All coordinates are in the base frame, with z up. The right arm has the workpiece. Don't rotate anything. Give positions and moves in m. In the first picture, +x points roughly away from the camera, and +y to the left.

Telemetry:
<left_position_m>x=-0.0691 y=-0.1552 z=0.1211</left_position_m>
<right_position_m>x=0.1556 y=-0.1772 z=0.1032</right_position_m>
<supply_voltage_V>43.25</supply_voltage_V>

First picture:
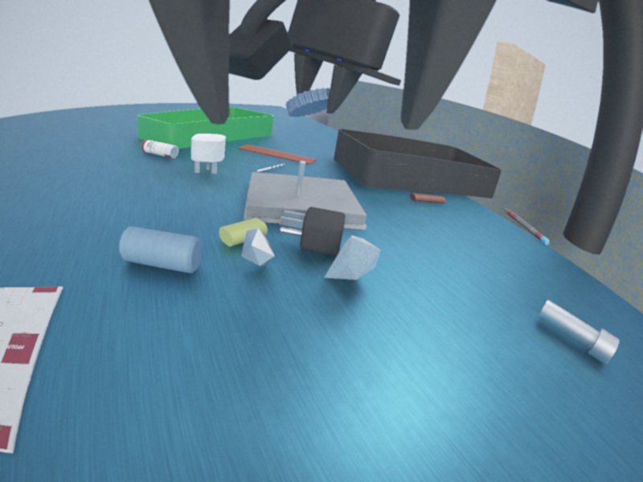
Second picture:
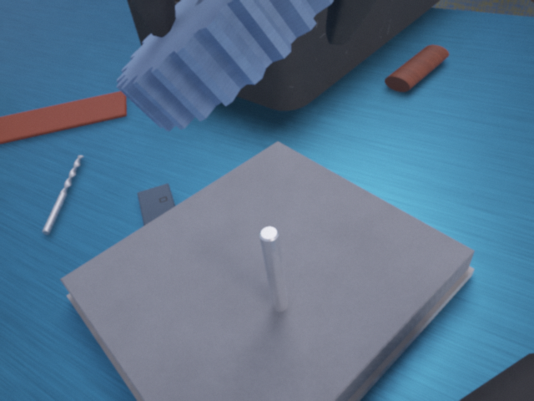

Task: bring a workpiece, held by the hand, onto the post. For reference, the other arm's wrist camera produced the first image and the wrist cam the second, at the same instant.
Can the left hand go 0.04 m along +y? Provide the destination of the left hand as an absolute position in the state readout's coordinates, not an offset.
x=-0.0691 y=-0.1152 z=0.1211
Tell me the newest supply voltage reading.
43.25 V
